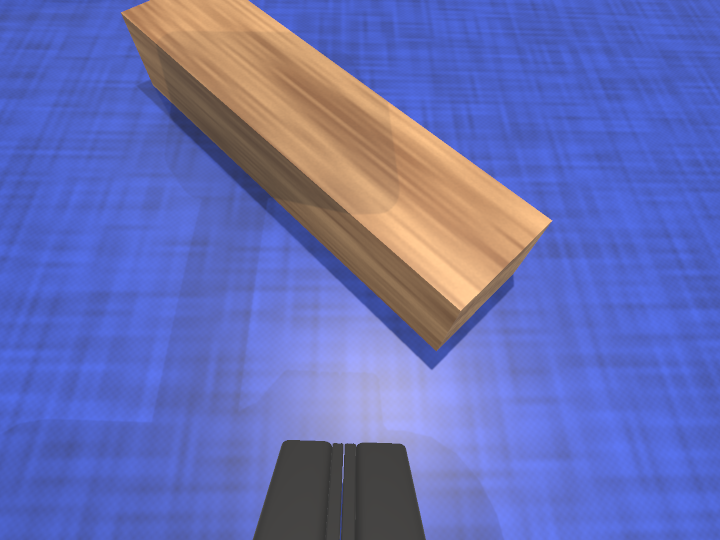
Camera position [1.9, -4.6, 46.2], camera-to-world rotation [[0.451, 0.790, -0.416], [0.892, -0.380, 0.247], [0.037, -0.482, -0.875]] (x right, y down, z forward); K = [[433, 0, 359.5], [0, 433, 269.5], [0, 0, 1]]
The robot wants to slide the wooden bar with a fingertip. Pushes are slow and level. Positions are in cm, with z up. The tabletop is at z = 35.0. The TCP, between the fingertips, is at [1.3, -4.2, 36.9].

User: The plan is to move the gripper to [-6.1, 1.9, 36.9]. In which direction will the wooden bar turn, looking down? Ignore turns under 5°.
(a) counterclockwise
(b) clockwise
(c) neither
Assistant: a

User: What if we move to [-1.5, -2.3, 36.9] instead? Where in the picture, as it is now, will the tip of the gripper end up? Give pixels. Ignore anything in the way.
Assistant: [365, 312]

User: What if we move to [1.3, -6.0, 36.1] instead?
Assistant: [266, 511]
